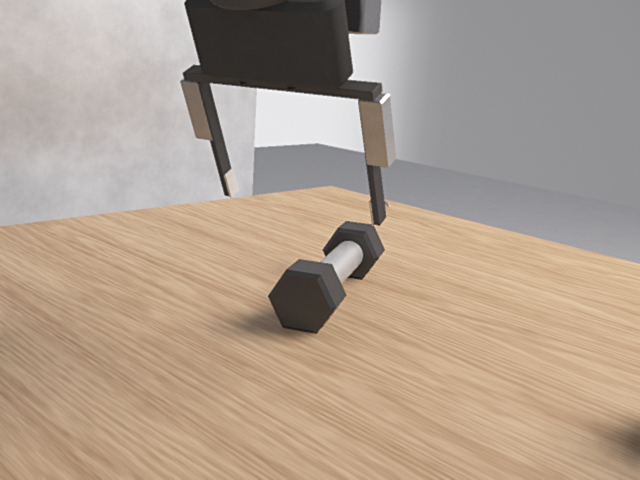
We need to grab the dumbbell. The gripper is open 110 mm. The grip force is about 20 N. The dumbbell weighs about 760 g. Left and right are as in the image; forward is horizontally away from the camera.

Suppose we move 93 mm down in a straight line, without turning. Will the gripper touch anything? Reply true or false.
true
